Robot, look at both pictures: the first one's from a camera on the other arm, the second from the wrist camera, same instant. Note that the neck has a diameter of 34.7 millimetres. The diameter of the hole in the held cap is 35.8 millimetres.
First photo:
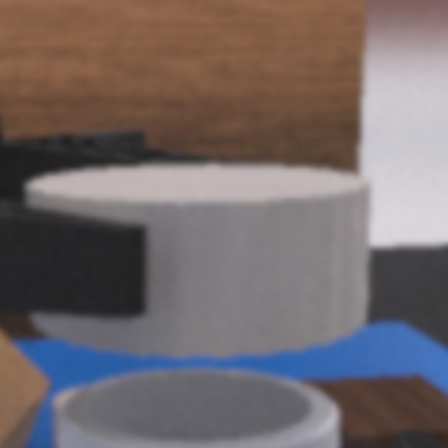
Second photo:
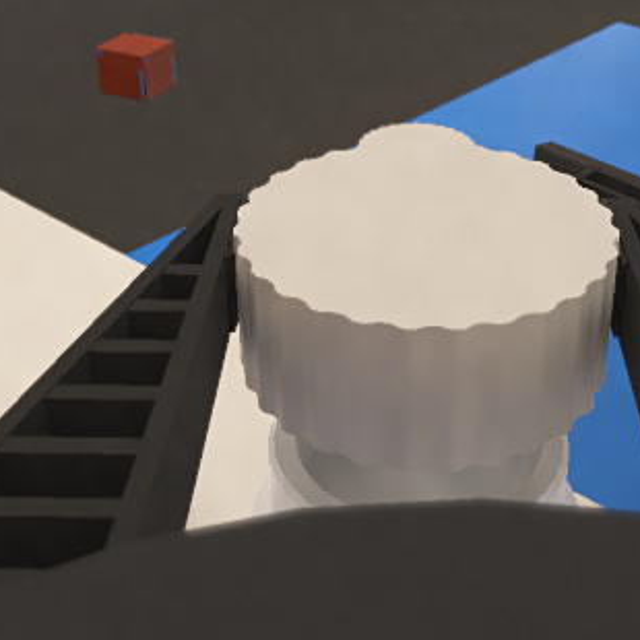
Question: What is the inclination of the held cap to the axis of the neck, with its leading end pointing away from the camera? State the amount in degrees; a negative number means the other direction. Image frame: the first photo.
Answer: 0
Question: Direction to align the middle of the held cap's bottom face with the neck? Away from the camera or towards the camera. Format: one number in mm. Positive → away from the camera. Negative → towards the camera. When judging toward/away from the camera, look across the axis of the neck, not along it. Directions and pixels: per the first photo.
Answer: 0.4
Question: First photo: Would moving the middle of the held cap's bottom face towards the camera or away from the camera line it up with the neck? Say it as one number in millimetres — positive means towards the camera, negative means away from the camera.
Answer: -0.4
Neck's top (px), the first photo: [197, 404]
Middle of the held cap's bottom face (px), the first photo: [197, 315]
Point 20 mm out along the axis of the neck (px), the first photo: [197, 245]
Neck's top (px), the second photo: [418, 432]
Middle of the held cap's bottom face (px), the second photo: [423, 348]
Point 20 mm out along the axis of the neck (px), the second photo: [422, 284]
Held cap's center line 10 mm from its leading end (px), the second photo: [424, 271]
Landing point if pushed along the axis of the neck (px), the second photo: [420, 430]
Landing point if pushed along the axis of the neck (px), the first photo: [197, 404]
